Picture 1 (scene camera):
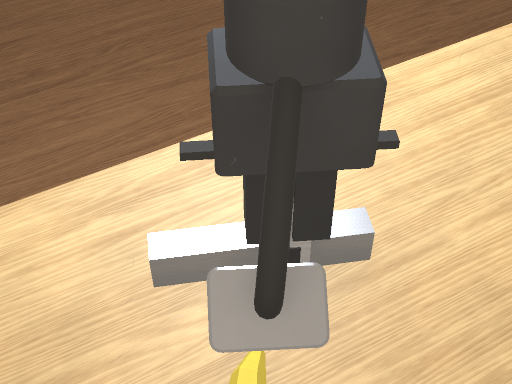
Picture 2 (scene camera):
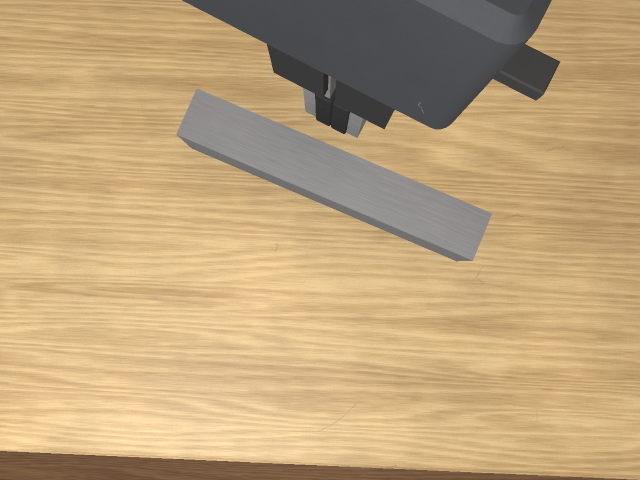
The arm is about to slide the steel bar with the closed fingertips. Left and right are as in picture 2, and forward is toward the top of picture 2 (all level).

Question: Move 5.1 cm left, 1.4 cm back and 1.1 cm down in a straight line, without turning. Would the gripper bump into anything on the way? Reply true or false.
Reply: true
